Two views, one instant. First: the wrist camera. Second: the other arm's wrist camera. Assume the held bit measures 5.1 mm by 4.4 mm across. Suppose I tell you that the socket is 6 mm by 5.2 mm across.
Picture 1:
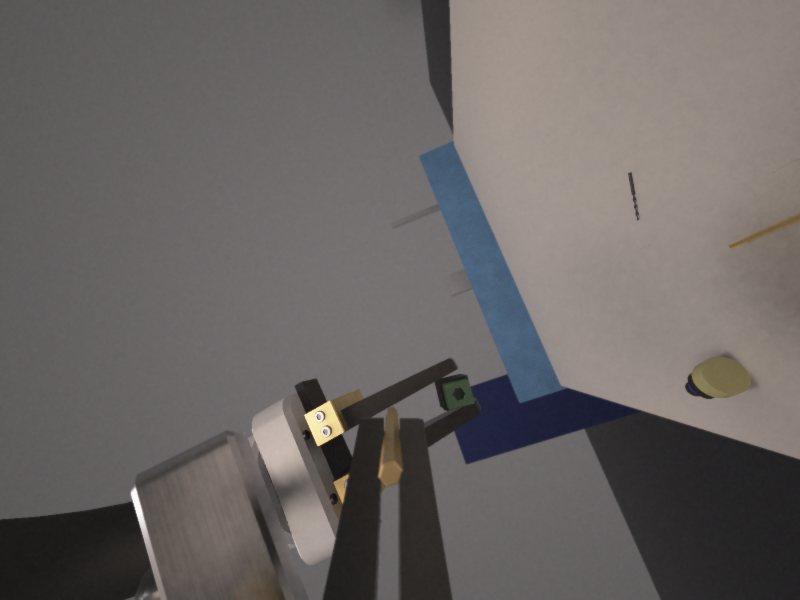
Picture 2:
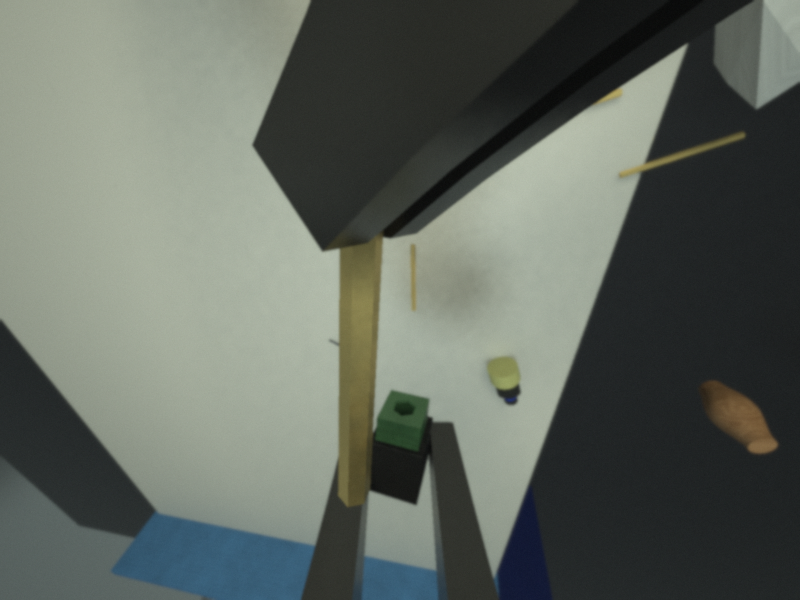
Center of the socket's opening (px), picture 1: [459, 394]
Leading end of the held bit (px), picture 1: [391, 412]
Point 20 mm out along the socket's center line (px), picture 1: [469, 399]
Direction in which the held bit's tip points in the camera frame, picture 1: [-0.02, 0.19, 0.98]
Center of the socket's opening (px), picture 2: [404, 407]
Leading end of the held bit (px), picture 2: [354, 493]
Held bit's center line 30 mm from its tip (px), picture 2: [359, 325]
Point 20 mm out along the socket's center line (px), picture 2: [410, 340]
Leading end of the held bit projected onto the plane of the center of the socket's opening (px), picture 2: [353, 528]
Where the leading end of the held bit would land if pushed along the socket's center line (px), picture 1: [392, 409]

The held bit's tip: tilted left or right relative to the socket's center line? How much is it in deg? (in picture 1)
0°

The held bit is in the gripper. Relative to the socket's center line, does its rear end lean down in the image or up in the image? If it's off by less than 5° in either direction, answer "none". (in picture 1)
none

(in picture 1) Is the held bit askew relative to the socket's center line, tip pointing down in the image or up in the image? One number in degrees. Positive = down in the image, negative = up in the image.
0

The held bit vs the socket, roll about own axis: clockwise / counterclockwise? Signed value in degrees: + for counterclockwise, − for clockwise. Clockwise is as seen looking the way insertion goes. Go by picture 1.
0

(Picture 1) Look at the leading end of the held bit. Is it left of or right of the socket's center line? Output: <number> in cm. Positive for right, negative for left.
-3.24

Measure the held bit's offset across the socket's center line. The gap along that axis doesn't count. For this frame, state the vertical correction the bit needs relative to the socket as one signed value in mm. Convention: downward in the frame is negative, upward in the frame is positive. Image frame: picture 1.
+6.9 mm
